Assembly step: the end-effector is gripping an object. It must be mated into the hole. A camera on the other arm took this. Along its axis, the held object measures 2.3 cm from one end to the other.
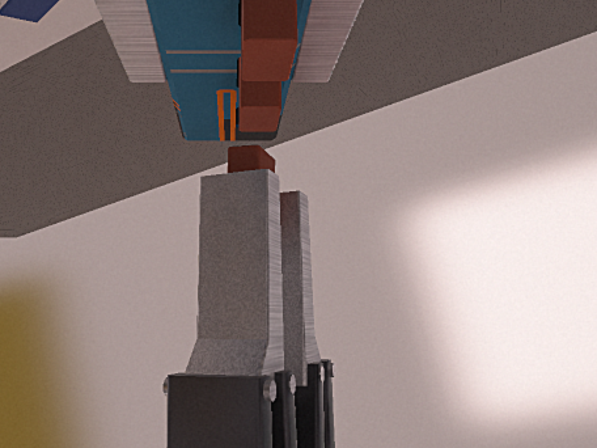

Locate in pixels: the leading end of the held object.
(252, 153)
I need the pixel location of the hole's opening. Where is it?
(253, 117)
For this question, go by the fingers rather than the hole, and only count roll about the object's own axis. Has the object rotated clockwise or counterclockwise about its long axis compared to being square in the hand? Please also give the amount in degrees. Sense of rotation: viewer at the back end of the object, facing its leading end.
Clockwise, 4°
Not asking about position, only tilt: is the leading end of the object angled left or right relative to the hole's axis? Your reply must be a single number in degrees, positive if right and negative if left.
2
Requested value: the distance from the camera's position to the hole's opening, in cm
18.1 cm
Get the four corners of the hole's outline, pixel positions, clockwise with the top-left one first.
(235, 106), (273, 106), (269, 128), (235, 128)
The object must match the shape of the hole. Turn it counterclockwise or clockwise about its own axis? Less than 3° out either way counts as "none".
Clockwise
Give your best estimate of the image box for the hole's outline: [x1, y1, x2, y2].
[235, 106, 273, 128]
